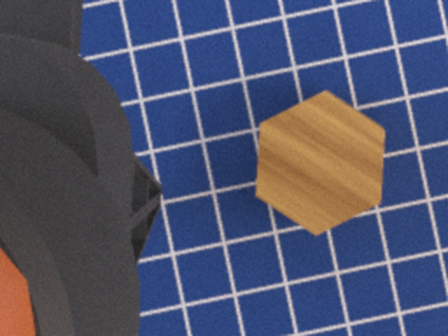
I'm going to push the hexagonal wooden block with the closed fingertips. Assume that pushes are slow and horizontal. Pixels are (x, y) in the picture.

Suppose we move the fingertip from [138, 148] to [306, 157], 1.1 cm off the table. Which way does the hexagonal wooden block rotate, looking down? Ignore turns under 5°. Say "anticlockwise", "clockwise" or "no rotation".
no rotation
